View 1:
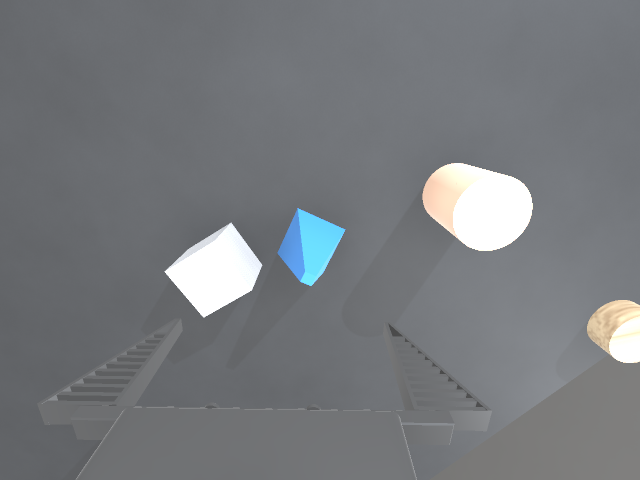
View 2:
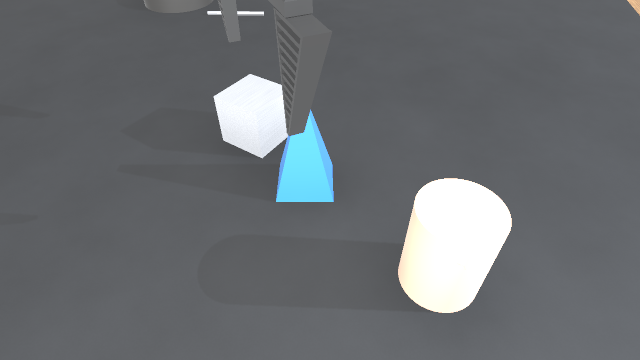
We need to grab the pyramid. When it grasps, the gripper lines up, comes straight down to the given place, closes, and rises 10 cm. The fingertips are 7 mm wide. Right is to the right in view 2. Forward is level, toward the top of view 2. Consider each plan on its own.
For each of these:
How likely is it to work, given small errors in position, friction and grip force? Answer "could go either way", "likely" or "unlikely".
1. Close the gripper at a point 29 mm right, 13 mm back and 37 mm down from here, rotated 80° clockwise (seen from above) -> unlikely
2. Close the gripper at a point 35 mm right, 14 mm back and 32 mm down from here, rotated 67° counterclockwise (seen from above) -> could go either way
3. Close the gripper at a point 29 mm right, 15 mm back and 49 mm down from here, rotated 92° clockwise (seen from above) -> unlikely
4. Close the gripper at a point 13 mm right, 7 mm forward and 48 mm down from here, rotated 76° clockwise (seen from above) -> unlikely
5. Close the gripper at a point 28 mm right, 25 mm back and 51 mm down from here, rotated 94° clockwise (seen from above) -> unlikely
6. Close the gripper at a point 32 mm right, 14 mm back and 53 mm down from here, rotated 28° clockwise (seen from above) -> likely
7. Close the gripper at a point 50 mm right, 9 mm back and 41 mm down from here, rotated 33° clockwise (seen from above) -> unlikely
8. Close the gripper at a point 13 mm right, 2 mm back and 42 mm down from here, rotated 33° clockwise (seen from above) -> likely
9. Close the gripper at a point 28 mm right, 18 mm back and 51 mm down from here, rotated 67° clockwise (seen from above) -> unlikely
